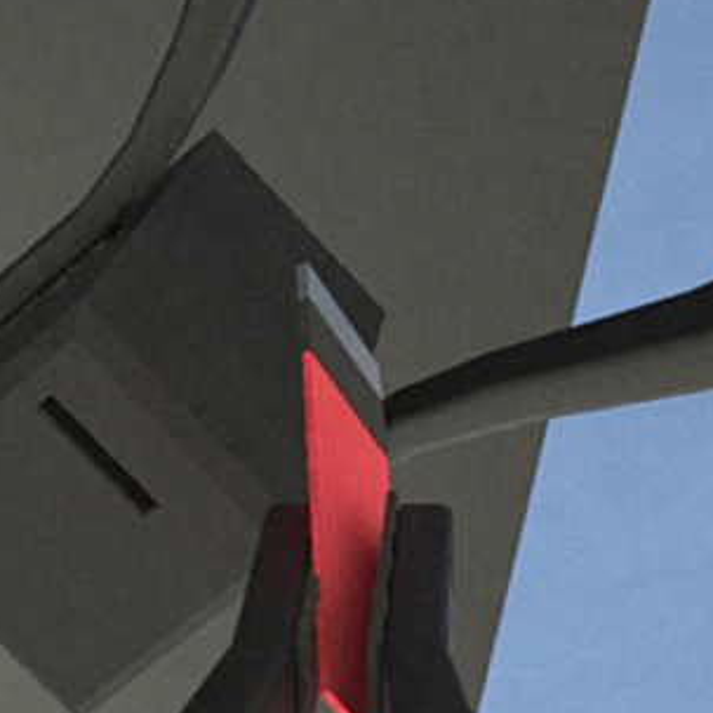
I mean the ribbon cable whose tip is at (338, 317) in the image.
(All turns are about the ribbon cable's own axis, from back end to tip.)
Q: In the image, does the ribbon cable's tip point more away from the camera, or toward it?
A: Away
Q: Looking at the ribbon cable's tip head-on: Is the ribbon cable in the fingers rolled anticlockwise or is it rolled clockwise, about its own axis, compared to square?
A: Clockwise
